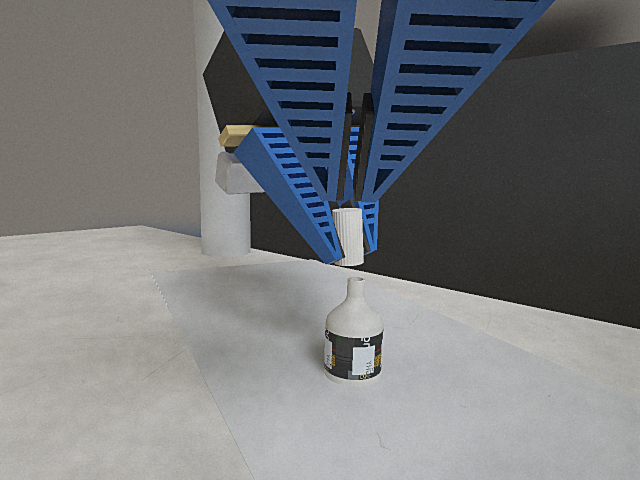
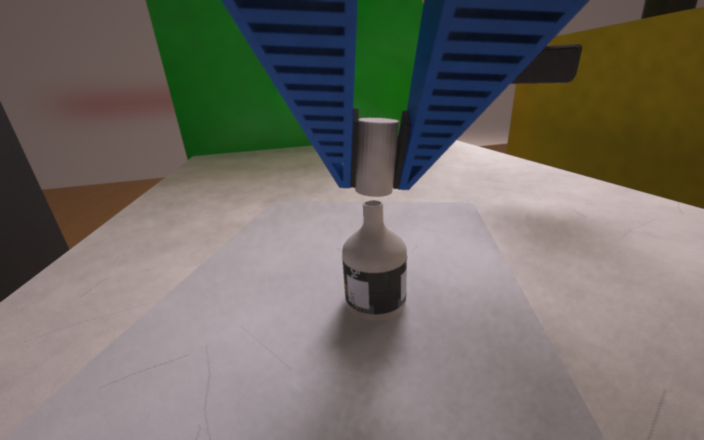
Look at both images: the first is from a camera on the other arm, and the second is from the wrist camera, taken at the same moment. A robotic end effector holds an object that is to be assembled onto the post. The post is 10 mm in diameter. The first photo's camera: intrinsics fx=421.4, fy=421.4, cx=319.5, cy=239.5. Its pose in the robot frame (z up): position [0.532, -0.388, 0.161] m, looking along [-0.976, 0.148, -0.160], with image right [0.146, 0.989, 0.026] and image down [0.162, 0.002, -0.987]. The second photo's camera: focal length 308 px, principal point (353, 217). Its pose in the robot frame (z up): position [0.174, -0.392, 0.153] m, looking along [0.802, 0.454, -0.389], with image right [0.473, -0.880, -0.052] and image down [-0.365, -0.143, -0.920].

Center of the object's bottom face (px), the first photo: (349, 262)
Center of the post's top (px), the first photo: (356, 278)
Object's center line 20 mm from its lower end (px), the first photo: (347, 228)
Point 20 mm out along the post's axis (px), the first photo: (357, 244)
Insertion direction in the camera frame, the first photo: [-0.03, 0.99, 0.16]
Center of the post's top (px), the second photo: (372, 203)
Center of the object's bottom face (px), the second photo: (373, 190)
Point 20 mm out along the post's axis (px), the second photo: (371, 162)
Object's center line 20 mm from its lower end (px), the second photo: (376, 146)
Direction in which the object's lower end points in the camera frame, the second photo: [-0.04, 0.91, 0.40]
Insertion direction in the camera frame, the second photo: [0.05, 0.92, 0.39]
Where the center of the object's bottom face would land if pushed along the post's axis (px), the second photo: (374, 208)
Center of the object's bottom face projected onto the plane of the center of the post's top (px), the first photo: (348, 276)
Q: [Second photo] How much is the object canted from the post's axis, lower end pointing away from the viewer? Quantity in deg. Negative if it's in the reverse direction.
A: 1
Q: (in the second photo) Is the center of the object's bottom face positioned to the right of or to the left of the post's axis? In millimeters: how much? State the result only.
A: 0.5 mm right
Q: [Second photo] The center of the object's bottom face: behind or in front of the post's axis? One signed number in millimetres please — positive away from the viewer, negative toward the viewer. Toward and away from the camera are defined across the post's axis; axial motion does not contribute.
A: -6.5
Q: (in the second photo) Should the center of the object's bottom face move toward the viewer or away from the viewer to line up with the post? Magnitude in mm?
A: 6.5 mm away
